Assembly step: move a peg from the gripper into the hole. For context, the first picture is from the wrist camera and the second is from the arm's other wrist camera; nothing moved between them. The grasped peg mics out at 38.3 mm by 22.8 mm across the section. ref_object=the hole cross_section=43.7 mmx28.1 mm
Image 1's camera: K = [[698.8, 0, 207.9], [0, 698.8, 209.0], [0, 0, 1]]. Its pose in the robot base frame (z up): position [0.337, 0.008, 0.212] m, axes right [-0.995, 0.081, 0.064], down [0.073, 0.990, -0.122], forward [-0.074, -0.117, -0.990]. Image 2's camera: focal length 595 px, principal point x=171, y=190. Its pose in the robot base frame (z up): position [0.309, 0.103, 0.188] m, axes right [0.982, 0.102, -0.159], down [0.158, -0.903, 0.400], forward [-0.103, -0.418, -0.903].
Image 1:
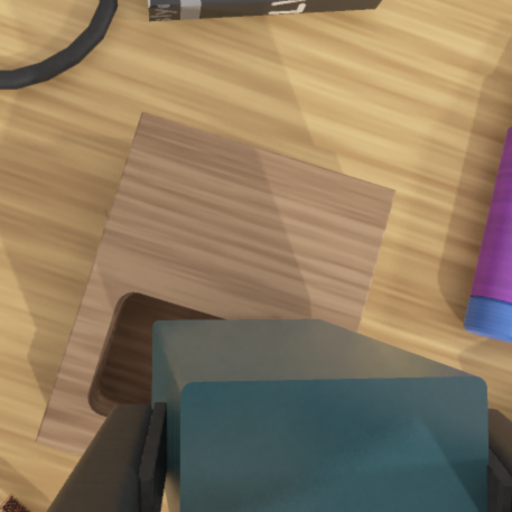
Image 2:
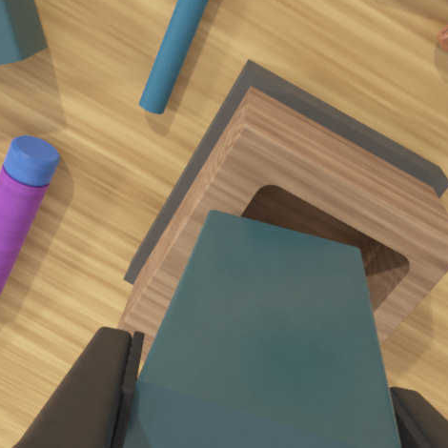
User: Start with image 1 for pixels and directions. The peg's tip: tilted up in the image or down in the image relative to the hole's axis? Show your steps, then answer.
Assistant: Tip at x=240, y=372
50 mm back along its center line: x=298, y=432
If it were straight, that would be at x=277, y=408
The difference has a component of 24.3 px down in the image
At about 6.98 px/mm, that's 24.3 / 6.98 = 3.5 mm
Its back end leans asin(3.5 / 50) = 4° that way, so its tip points up in the image
Answer: Up
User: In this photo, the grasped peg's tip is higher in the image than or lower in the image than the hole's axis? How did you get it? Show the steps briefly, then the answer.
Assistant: Tip at x=240, y=372, hole at x=195, y=376
Gap along the axis ≈ 5.1 mm
Pushed straight in, it lands at x=237, y=369
Its miss has a component of 6.2 px up in the image
Scale that way ≈ 4.53 px/mm
Offset = 6.2 / 4.53 = 1.4 mm
Answer: Higher
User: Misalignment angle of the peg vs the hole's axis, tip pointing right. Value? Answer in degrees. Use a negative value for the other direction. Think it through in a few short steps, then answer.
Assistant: Tip at x=240, y=372
50 mm back along its center line: x=298, y=432
If it were straight, that would be at x=277, y=408
The difference has a component of 21.2 px right
At about 6.71 px/mm, that's 21.2 / 6.71 = 3.2 mm
Its back end leans asin(3.2 / 50) = 4° that way, so its tip points left
Answer: -4
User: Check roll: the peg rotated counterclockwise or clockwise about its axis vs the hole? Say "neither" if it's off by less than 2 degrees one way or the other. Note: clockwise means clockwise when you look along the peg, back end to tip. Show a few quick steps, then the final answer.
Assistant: Across its tip, its midline runs from x=152, y=373 to x=325, y=370
Matched to the hole, that would run from x=156, y=347 to x=321, y=395
So it's rolled about 17° counterclockwise
Answer: Counterclockwise
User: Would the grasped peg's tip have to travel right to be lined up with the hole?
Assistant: No
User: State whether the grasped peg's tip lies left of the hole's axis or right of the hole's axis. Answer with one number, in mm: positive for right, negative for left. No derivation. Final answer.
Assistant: +9.5
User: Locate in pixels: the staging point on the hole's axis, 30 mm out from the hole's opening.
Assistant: x=203, y=394
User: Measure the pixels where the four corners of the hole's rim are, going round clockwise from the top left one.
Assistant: x=121, y=287, x=305, y=343, x=271, y=466, x=82, y=410
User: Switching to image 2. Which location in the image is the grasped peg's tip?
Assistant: x=272, y=268
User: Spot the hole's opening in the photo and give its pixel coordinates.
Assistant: x=310, y=262
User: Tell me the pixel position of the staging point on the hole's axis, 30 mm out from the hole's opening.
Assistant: x=317, y=334
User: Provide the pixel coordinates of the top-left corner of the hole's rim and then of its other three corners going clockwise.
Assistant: x=265, y=178, x=417, y=262, x=351, y=338, x=209, y=262
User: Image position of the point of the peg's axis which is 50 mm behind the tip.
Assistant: x=258, y=395
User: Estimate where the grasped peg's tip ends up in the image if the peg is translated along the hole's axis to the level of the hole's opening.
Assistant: x=272, y=258
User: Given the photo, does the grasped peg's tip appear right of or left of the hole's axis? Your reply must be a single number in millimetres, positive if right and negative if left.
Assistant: -9.5
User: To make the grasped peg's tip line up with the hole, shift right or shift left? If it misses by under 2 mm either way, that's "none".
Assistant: Right
